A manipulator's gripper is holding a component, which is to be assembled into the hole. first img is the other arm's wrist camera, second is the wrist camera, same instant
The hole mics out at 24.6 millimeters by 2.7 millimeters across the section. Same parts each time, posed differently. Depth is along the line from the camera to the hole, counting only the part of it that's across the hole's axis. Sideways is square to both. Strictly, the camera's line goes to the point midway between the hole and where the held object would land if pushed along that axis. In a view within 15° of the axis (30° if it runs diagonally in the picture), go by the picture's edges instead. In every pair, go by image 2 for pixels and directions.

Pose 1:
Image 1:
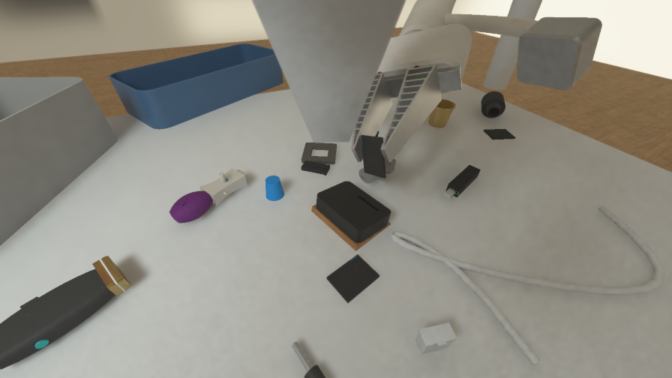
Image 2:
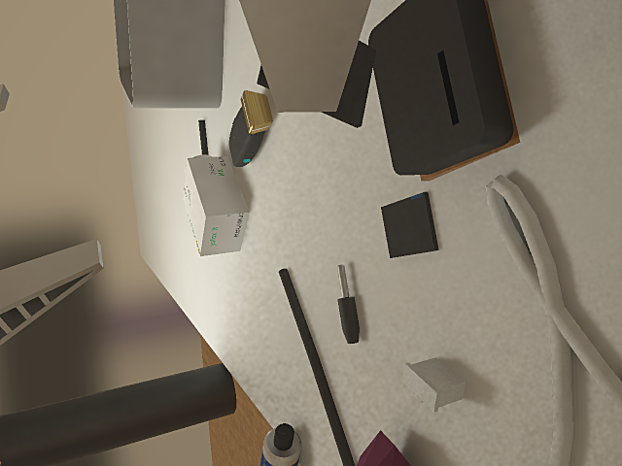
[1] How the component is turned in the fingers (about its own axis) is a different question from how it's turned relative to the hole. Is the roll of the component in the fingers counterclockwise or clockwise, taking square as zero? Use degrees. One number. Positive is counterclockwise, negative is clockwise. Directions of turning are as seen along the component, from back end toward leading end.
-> -24

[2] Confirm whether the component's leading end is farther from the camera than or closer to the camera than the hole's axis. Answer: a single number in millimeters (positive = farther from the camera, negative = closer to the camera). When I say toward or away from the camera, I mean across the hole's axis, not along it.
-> 1.1
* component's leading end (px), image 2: x=367, y=88

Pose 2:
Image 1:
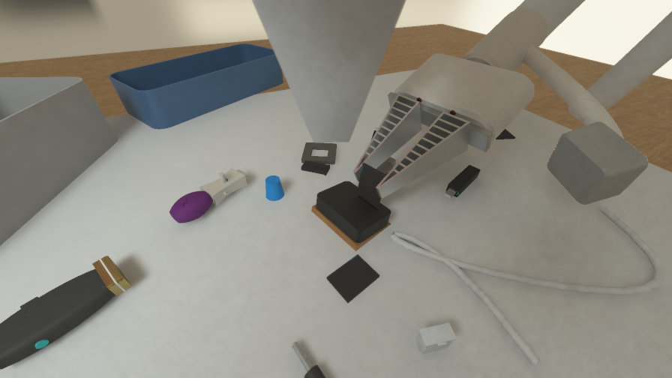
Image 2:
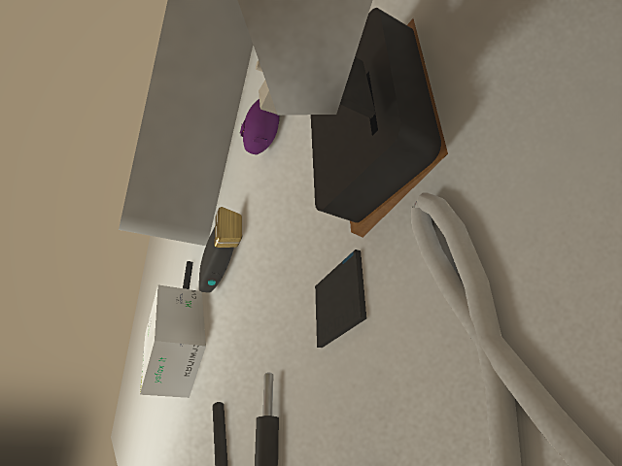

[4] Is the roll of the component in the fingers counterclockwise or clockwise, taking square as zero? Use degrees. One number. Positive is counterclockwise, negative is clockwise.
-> 7
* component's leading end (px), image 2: x=367, y=88

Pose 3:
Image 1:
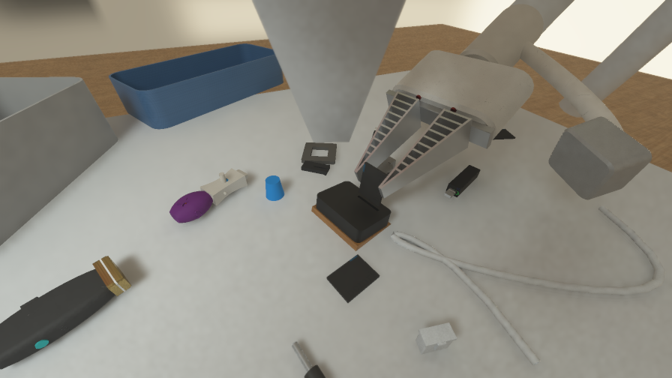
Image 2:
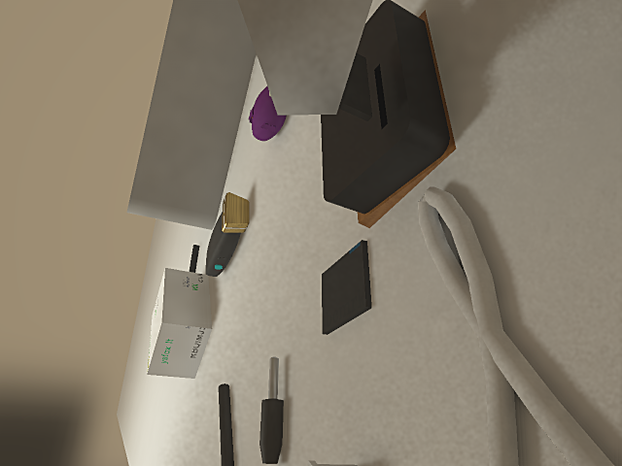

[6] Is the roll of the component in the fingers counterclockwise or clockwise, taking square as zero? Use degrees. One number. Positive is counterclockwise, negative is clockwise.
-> 0

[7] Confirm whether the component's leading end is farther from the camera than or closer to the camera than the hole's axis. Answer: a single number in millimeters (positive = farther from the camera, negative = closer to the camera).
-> 0.0
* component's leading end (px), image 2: x=367, y=88

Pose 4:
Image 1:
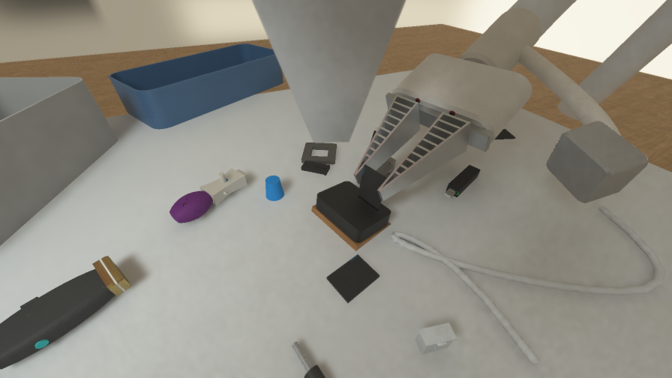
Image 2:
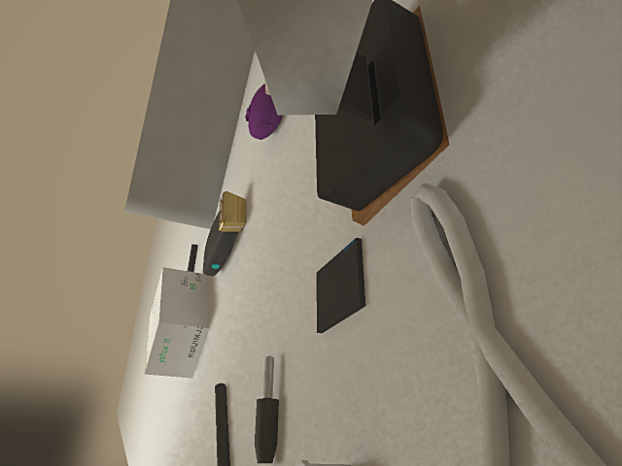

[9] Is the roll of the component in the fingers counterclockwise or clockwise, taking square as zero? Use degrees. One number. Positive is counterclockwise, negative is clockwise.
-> 0

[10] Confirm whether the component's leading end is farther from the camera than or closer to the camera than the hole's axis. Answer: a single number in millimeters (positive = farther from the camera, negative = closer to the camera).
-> 0.0
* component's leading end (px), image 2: x=367, y=88

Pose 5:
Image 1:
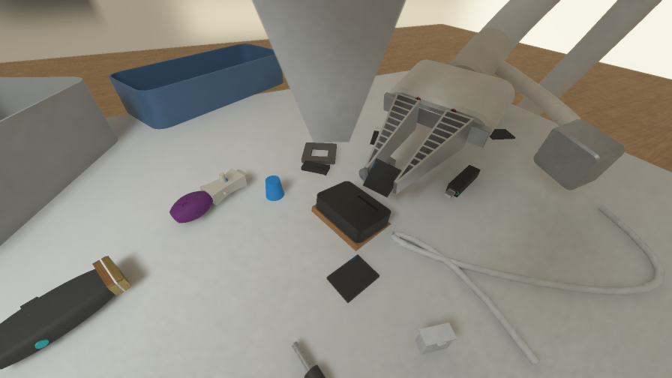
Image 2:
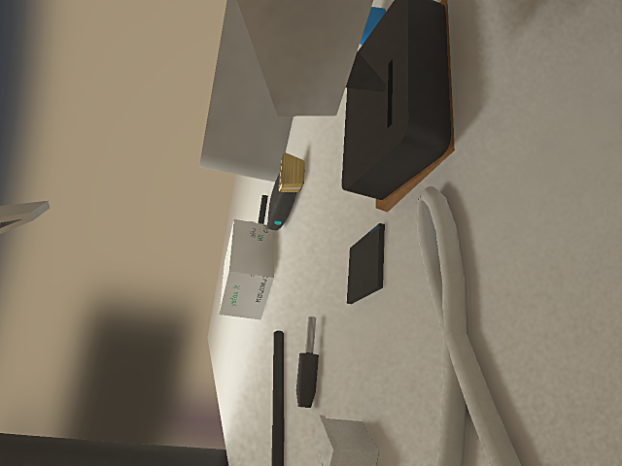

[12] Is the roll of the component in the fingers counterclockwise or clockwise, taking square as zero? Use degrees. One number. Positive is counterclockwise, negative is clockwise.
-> 18

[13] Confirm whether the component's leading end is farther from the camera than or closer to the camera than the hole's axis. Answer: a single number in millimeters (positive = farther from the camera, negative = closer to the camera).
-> -4.5
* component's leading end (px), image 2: x=368, y=68
